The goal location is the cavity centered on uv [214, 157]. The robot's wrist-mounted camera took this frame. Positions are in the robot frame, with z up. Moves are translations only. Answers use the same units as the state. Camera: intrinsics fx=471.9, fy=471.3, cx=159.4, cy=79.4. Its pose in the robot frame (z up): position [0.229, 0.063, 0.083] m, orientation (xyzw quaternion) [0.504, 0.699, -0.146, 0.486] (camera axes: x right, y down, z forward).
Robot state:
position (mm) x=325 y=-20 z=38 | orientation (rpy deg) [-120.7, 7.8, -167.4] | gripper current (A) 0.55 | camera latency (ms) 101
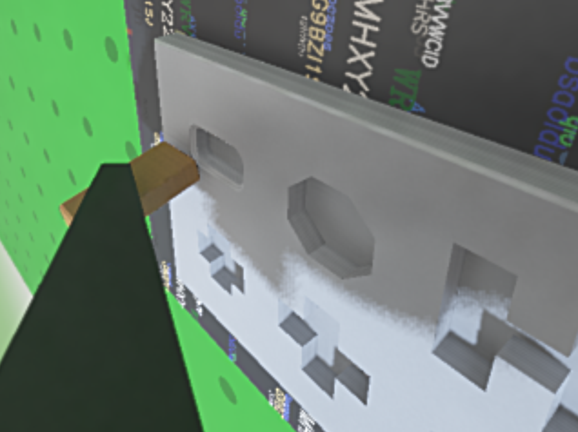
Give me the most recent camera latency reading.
101 ms

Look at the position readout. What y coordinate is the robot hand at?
-20
